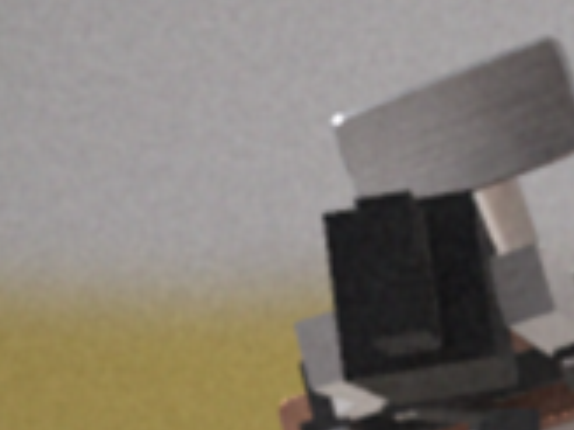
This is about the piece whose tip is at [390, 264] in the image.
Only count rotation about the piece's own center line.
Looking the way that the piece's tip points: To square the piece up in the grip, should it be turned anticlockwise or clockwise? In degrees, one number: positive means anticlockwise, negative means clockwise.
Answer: -8
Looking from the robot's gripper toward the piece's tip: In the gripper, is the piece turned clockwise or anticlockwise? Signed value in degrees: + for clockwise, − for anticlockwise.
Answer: -8
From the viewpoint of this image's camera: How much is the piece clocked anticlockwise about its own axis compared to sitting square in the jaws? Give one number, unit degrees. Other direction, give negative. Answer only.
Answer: -8
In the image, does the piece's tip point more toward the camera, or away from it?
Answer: Toward
